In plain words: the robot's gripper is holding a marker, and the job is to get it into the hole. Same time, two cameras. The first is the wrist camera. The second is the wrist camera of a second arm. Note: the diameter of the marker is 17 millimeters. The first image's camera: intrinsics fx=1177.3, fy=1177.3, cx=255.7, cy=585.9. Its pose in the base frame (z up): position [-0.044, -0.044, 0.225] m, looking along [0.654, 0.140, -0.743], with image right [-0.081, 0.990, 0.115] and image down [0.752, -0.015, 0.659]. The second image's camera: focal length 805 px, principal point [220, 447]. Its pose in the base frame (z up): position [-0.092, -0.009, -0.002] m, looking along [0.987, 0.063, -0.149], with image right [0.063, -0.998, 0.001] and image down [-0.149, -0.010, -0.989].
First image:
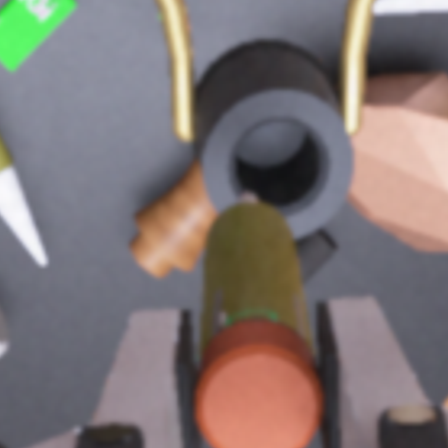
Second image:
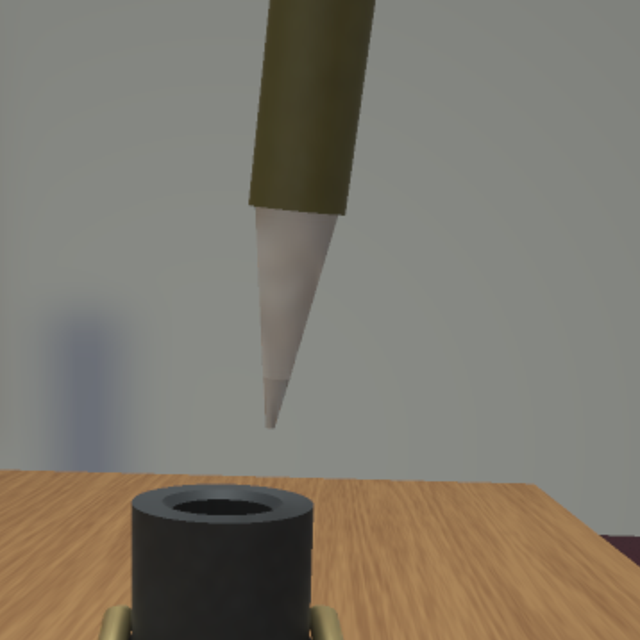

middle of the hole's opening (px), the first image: [279, 168]
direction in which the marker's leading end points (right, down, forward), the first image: [-0.02, -0.52, 0.85]
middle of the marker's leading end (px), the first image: [246, 196]
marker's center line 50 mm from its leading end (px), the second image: [304, 149]
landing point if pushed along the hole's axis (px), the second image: [268, 502]
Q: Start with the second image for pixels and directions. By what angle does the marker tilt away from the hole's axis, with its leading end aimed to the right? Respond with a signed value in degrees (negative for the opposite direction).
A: -5
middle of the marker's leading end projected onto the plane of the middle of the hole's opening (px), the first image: [240, 169]
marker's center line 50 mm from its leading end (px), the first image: [250, 262]
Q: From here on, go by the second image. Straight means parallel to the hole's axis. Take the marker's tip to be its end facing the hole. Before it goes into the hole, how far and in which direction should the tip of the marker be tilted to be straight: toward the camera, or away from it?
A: 10° toward the camera
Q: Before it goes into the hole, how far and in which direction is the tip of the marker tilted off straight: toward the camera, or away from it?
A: 10° away from the camera
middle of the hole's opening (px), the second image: [222, 501]
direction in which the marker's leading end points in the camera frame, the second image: [-0.10, 0.94, 0.32]
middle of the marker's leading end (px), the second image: [270, 427]
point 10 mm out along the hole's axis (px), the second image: [223, 450]
